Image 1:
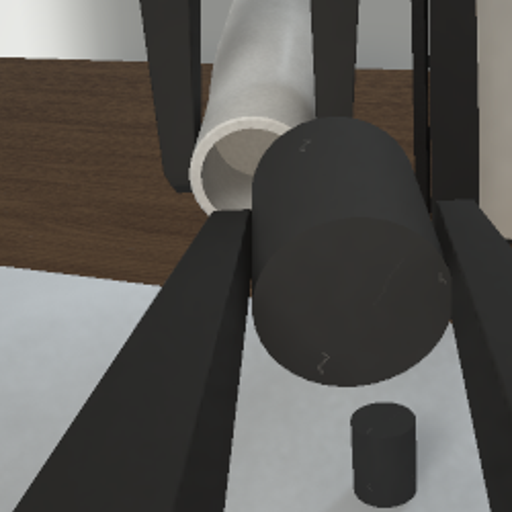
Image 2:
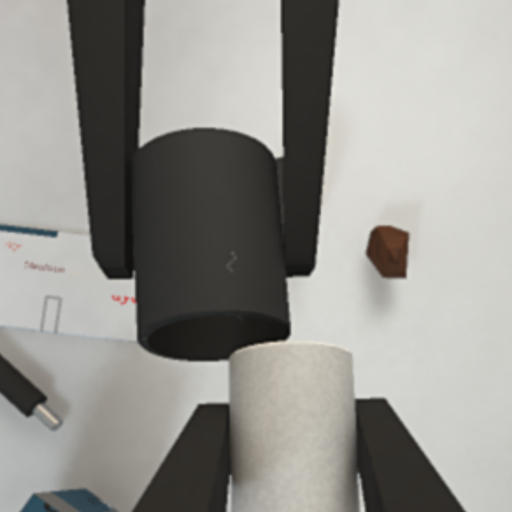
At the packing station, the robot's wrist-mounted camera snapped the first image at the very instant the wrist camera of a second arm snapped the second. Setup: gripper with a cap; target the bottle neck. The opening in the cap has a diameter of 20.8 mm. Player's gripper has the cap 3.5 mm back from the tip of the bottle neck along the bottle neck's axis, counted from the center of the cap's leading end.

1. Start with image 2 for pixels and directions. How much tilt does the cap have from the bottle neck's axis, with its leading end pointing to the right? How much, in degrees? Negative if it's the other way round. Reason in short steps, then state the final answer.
Leading end at (215, 339)
20 mm back along its center line: (207, 222)
If it were straight, that would be at (213, 219)
The difference has a component of 6.4 px to the left
At about 6.25 px/mm, that's 6.4 / 6.25 = 1.0 mm
Its tail end leans asin(1.0 / 20) = 3° that way, so its leading end points to the right
Final answer: 3

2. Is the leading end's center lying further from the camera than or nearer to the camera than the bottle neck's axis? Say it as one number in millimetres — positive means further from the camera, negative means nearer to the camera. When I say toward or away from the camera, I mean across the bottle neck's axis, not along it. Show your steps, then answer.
Image 2: leading end at (215, 339), bottle neck at (290, 357)
Image 1: leading end at (333, 191), bottle neck at (254, 177)
Let g be the gap along the axis, d the offset away from image 2's camera, and s the offset to the right in image 2
s ≈ -11.6 mm
In image 2 it looks 3.1 mm out along the axis: 0.97 g - 0.25 d - 0.01 s = 3.1
In image 1 it looks 0.4 mm out along the axis: 0.4 g + 0.89 d + 0.23 s = 0.4
Solving: g = 3.6 mm, d = 1.9 mm
Final answer: 1.9

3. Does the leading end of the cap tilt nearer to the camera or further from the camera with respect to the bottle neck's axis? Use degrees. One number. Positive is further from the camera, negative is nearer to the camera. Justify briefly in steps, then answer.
Leading end at (215, 339)
20 mm back along its center line: (207, 222)
If it were straight, that would be at (213, 219)
The difference has a component of 2.8 px further from the camera
At about 2.6 px/mm, that's 2.8 / 2.6 = 1.1 mm
Its tail end leans asin(1.1 / 20) = 3° that way, so its leading end points nearer to the camera
Final answer: -3
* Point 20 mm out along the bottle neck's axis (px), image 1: (245, 240)
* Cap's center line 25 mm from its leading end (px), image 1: (350, 284)
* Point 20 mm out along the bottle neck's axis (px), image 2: (286, 235)
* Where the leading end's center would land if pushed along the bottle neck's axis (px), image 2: (215, 361)
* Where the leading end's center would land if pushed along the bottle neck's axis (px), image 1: (333, 181)

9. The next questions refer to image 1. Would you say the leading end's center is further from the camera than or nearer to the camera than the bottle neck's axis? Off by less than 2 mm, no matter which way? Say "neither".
neither
